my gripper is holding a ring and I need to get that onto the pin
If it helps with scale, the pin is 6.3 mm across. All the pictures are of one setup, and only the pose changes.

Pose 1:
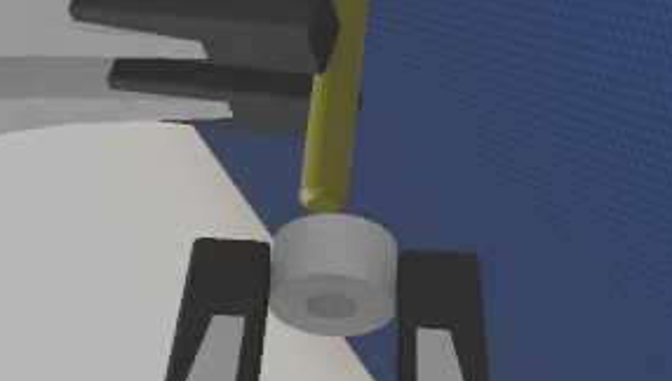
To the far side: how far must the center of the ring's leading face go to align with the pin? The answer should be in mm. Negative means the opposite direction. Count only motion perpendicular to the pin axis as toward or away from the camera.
-1.2
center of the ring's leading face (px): (335, 245)
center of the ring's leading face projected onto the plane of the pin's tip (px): (338, 212)
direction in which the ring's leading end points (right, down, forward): [0.10, -0.87, 0.49]

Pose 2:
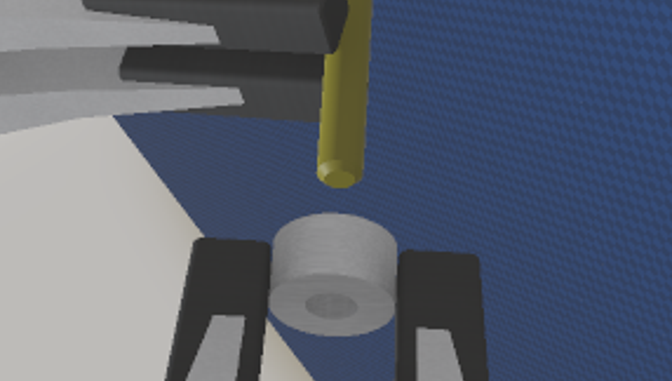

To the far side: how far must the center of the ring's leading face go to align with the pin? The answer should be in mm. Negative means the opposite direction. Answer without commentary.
0.0
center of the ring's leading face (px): (335, 245)
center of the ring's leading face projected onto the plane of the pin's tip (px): (339, 179)
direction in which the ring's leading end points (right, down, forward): [0.10, -0.87, 0.49]

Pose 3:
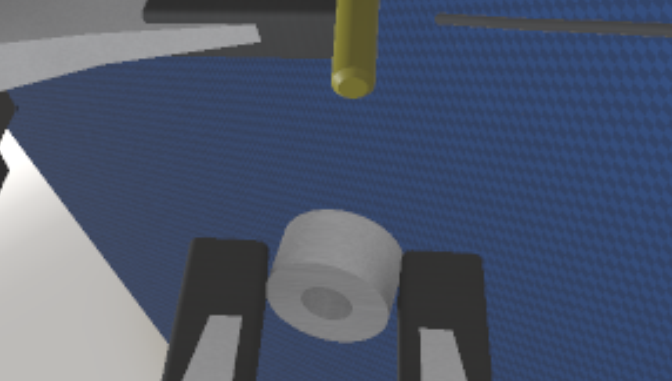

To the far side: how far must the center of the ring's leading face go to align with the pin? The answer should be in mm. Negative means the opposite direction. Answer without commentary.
0.0
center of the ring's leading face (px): (343, 249)
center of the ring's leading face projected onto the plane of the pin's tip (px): (353, 88)
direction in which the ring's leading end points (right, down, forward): [0.30, -0.78, 0.55]

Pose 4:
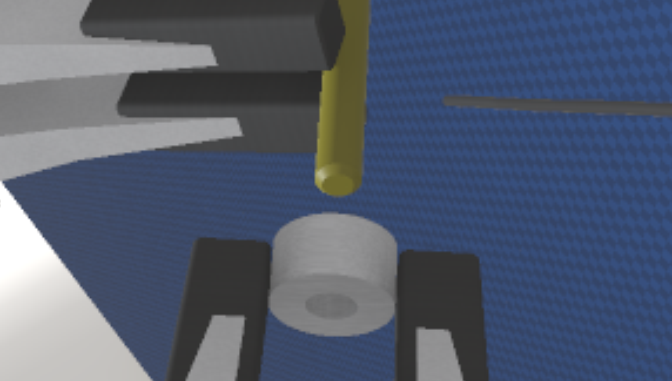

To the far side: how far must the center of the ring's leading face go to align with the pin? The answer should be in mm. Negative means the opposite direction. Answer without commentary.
-3.3
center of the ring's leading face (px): (335, 245)
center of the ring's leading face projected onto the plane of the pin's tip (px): (337, 202)
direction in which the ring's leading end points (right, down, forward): [0.10, -0.87, 0.49]

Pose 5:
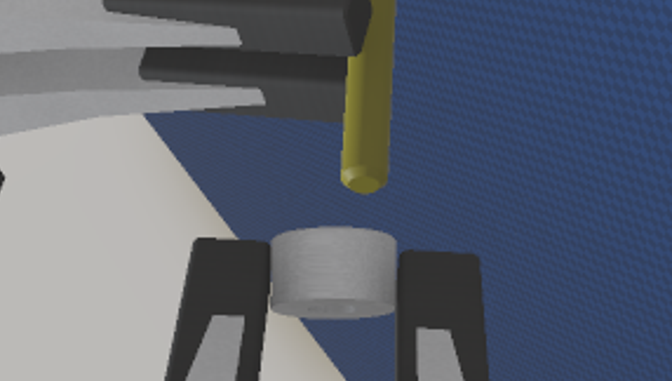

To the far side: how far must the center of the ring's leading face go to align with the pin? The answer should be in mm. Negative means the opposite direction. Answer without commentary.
1.3
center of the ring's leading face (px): (333, 240)
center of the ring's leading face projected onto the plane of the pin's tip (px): (337, 178)
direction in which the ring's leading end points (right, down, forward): [0.01, -0.99, 0.17]

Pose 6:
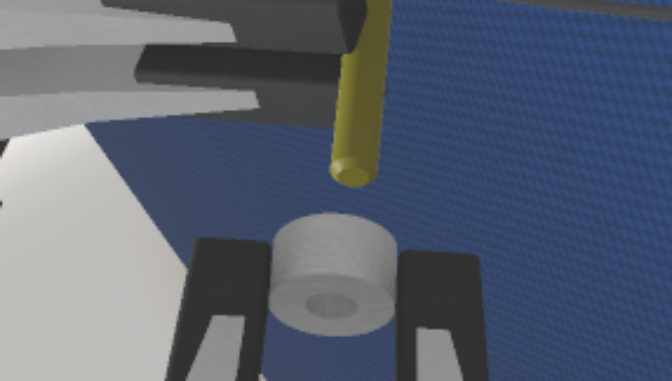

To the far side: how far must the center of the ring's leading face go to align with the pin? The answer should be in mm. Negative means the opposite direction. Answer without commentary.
-3.3
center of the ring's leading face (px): (335, 245)
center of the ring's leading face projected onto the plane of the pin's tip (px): (340, 191)
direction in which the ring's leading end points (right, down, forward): [0.10, -0.87, 0.49]

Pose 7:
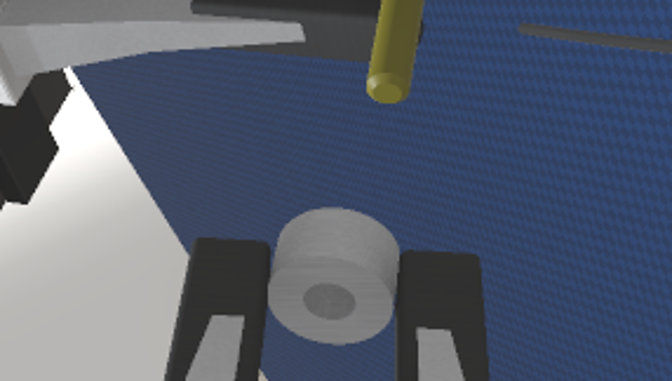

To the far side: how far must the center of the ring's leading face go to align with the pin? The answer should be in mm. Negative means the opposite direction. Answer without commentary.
0.8
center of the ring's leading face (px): (338, 251)
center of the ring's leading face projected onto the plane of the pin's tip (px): (369, 86)
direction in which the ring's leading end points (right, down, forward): [0.20, -0.72, 0.66]

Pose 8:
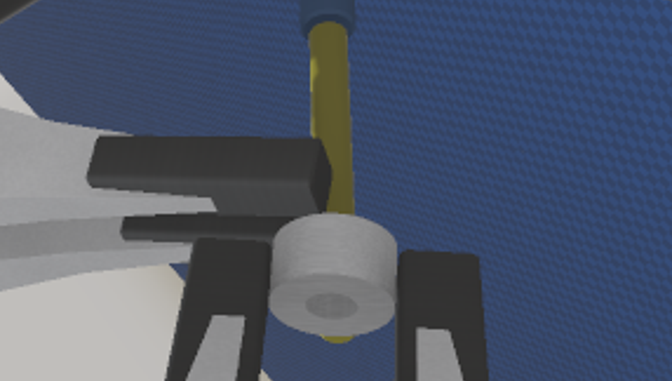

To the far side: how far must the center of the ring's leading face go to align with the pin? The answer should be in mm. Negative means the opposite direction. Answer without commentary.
27.5
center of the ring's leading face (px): (335, 245)
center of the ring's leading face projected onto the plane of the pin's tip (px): (335, 240)
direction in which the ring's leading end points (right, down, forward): [0.10, -0.87, 0.49]
